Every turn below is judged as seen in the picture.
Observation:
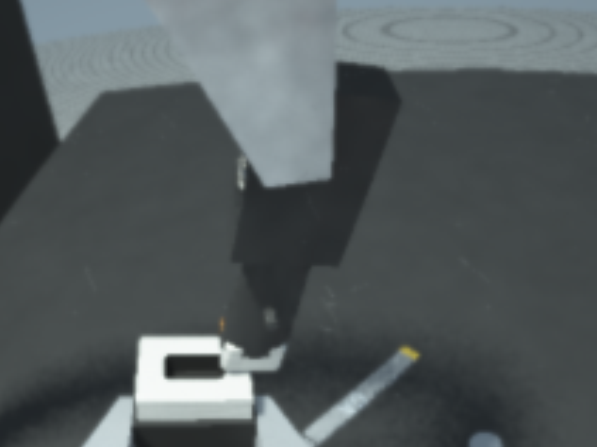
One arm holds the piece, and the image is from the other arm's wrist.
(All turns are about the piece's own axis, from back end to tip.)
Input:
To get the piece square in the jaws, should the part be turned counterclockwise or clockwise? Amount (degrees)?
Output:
Clockwise, 12.9°
